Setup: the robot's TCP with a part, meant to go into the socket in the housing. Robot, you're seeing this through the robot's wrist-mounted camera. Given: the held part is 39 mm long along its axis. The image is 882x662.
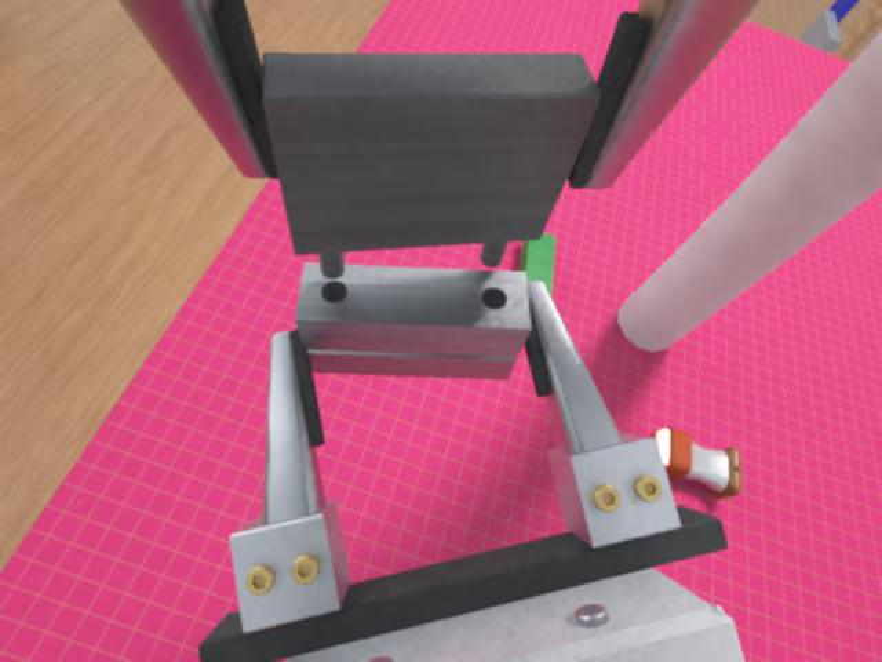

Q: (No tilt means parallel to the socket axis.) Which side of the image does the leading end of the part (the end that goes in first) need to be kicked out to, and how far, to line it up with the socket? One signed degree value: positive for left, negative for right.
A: -3.0°
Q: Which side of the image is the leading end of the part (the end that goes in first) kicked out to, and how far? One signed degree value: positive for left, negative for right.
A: 3.0°
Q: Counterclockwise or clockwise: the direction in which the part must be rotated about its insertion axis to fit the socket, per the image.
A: clockwise
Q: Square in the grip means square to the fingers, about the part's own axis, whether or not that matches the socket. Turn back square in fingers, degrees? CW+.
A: +10.0°
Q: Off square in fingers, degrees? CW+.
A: -10.0°
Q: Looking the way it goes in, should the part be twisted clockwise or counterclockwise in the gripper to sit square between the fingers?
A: It should be twisted clockwise in the gripper.
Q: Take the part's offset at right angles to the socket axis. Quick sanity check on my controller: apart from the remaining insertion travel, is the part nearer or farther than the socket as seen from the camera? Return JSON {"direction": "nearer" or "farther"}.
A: {"direction": "farther"}
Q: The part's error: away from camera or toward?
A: Away from the camera.
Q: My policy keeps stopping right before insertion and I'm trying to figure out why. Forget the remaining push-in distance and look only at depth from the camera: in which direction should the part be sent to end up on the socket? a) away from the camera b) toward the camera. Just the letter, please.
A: b
